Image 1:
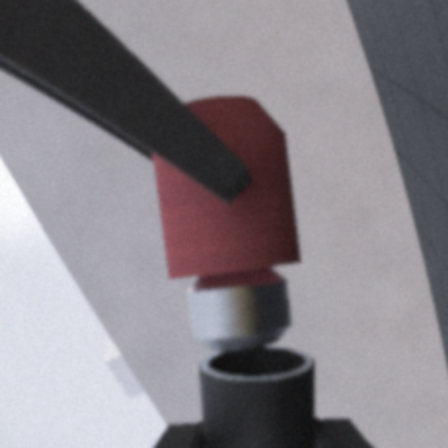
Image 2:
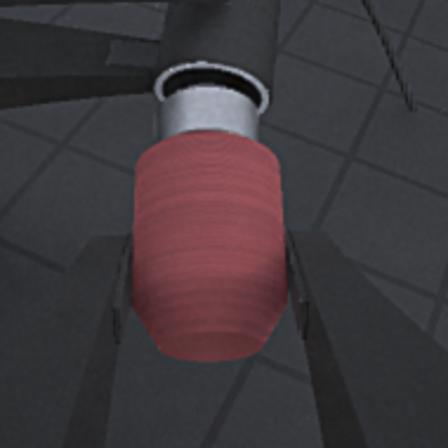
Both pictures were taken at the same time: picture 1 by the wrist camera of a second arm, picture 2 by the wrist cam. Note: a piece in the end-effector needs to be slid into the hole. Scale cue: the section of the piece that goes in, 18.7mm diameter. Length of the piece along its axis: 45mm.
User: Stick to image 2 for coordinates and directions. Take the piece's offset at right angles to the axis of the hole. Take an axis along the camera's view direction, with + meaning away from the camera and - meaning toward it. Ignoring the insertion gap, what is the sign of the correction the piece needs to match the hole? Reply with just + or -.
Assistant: +
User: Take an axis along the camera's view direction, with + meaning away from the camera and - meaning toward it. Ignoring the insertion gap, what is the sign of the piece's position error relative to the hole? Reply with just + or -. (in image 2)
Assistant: -
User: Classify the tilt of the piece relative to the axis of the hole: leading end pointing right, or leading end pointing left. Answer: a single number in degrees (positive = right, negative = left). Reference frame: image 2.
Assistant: -7
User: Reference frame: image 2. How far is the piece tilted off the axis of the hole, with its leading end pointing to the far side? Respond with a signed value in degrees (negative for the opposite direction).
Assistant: 6
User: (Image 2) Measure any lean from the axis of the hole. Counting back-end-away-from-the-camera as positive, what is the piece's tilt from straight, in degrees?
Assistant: -6 degrees
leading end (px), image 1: [244, 344]
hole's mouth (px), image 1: [256, 361]
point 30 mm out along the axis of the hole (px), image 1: [251, 202]
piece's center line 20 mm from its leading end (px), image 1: [231, 238]
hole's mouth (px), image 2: [211, 95]
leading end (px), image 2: [206, 105]
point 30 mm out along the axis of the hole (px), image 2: [190, 246]
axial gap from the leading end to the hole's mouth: 3.6 mm
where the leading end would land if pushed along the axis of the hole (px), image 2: [208, 88]
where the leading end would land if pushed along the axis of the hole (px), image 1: [245, 362]
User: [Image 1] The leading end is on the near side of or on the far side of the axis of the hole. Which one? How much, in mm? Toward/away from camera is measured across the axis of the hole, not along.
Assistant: near side, 0.5 mm
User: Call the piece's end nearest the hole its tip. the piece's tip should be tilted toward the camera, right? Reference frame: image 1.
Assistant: no
